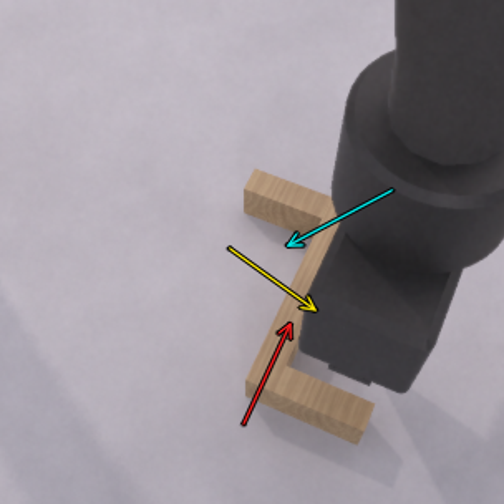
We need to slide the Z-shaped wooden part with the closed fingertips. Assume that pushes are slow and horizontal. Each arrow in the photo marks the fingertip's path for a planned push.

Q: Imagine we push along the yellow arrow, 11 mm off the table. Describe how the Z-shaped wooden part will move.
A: It slides along with almost no turn.
